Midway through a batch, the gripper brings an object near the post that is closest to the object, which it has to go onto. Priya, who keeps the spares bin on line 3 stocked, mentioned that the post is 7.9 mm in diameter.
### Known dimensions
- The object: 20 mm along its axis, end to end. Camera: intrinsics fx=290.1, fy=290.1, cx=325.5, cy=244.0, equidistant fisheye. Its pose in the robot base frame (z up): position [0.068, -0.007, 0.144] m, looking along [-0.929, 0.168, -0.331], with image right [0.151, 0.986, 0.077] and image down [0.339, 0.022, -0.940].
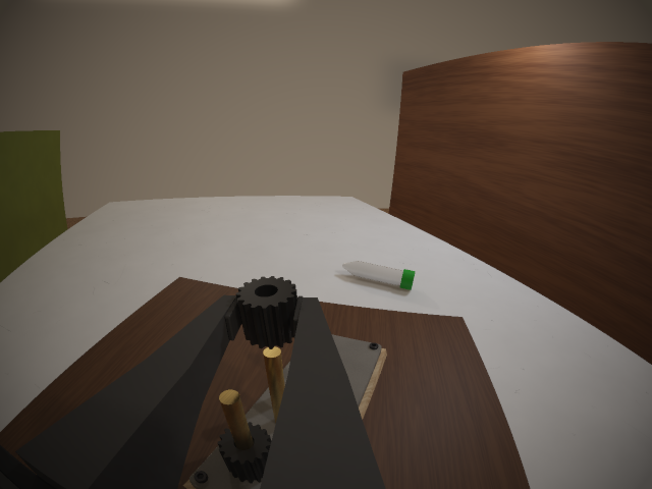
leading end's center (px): (271, 330)
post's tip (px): (272, 351)
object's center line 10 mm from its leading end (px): (269, 311)
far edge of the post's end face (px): (271, 346)
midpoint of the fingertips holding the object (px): (270, 306)
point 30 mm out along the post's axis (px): (265, 292)
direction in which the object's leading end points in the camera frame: [0.02, 0.92, 0.39]
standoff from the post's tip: 11.4 mm
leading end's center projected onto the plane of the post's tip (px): (274, 351)
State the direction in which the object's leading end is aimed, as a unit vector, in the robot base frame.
[-0.04, 0.10, -0.99]
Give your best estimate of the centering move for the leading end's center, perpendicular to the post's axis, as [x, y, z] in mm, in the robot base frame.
[0.4, -1.0, -0.1]
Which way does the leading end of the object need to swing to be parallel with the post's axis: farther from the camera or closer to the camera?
closer
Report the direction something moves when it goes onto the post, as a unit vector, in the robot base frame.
[0.04, 0.07, -1.00]
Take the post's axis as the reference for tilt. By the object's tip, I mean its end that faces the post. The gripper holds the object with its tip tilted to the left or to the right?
The tip is tilted to the right.
